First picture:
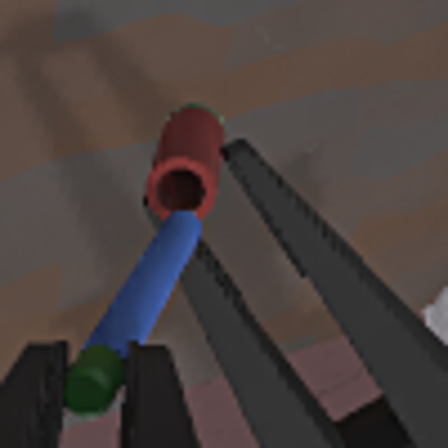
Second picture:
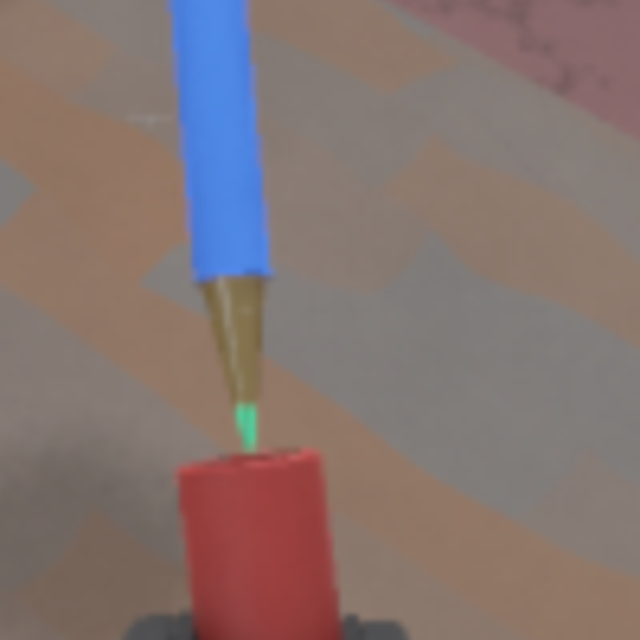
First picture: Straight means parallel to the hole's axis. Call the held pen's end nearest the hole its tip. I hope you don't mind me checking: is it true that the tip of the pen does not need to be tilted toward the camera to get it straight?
No
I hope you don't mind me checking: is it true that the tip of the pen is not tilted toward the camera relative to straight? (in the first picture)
Yes
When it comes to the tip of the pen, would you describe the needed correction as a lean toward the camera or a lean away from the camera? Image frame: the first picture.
Toward
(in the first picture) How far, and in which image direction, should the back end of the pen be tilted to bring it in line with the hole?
5° to the right
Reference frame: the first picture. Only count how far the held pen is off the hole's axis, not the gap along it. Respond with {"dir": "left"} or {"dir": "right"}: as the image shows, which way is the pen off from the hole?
{"dir": "right"}
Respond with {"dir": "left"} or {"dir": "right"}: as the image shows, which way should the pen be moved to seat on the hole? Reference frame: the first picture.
{"dir": "left"}
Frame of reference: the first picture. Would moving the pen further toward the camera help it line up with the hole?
Yes
